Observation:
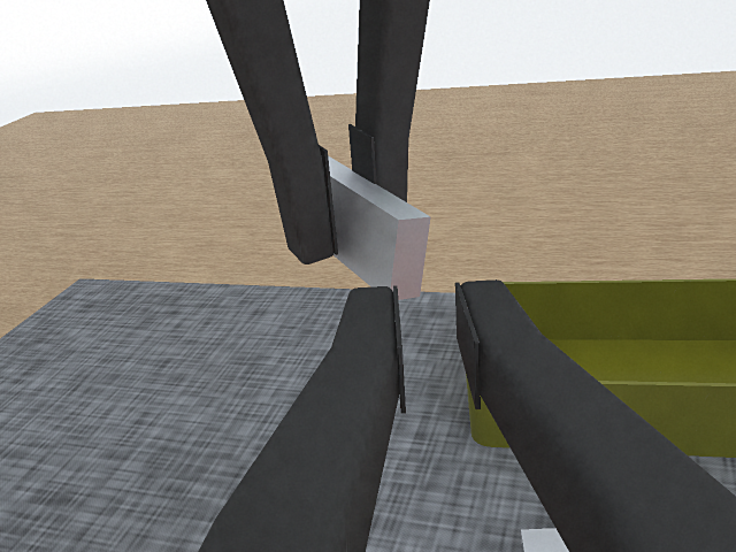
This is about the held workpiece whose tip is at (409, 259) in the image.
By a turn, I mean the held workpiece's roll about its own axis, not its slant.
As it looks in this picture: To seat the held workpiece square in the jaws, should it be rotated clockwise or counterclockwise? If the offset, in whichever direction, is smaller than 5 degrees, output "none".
counterclockwise
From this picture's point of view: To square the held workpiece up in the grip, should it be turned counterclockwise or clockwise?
counterclockwise
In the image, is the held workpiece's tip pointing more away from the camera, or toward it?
toward
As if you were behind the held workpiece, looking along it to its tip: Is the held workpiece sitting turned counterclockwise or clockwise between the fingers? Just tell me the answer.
counterclockwise
